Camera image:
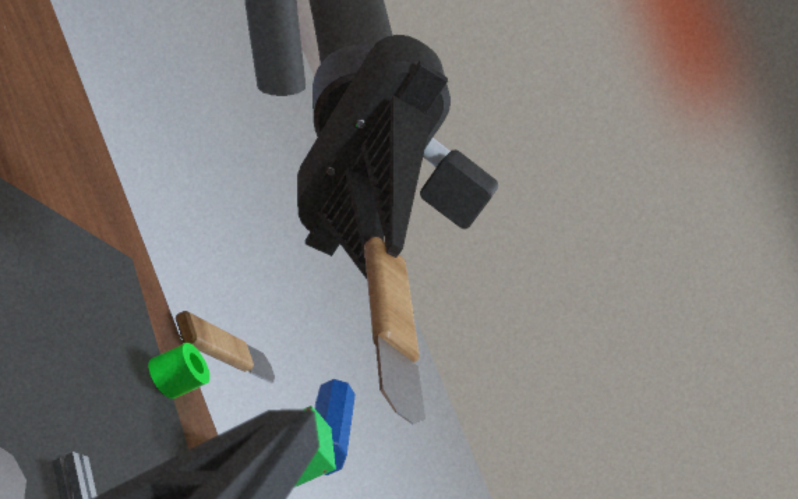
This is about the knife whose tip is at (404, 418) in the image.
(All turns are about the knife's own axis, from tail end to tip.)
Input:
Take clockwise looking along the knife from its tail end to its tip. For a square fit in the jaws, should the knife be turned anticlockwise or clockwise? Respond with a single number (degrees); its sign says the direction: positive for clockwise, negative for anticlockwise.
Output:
16
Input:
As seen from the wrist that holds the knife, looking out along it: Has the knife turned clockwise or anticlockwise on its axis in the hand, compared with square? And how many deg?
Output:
Anticlockwise, 16°
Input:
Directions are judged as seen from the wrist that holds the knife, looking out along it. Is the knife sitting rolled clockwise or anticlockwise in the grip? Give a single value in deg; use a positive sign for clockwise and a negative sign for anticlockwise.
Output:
-16
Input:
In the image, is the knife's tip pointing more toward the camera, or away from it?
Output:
Toward
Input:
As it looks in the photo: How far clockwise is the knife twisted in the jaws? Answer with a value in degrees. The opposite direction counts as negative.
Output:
16
